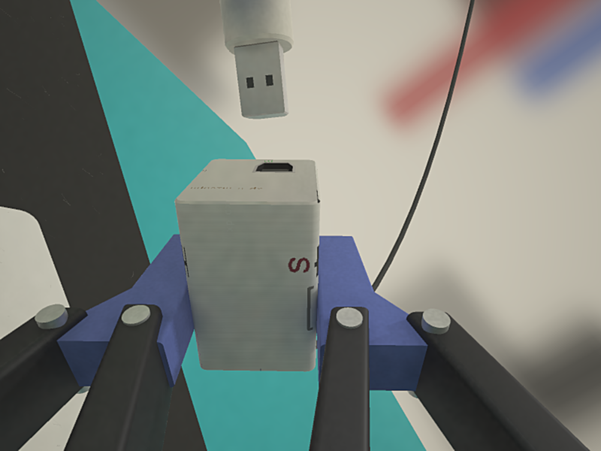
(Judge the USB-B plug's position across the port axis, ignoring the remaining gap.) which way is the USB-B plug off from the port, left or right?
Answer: left
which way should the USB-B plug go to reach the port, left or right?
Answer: right
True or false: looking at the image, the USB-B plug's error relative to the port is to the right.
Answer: False
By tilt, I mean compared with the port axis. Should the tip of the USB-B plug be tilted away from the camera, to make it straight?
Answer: Yes
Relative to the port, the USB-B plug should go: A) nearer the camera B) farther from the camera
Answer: B
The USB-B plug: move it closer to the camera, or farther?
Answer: Farther
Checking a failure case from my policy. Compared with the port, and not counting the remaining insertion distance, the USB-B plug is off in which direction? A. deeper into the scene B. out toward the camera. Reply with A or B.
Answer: B
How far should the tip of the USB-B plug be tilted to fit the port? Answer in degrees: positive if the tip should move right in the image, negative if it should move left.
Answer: -4°
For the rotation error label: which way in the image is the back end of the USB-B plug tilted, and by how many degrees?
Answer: Left, 4°
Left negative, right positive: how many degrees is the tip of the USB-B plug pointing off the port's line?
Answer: 4°
